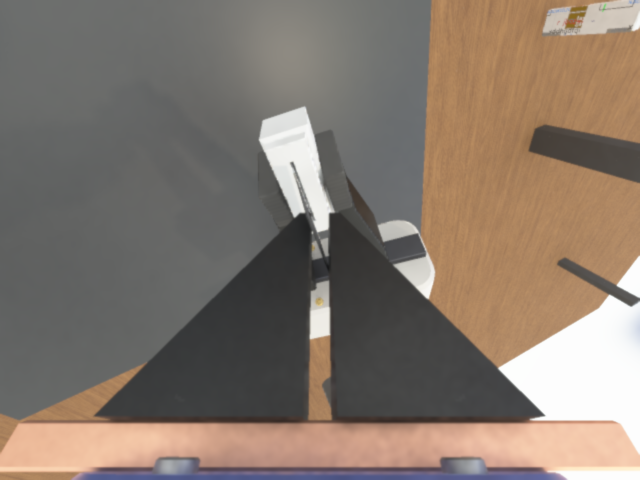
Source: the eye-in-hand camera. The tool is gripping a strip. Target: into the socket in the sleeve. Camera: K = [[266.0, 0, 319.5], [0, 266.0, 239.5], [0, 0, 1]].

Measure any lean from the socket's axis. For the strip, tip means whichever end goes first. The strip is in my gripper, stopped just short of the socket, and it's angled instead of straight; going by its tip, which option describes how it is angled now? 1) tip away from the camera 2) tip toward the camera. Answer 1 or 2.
1
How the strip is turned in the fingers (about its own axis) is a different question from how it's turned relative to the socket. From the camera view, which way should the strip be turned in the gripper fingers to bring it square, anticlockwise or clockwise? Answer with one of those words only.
clockwise
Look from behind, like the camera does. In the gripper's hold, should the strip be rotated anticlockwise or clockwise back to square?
It should be rotated clockwise by 17 degrees.
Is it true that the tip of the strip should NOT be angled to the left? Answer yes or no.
yes
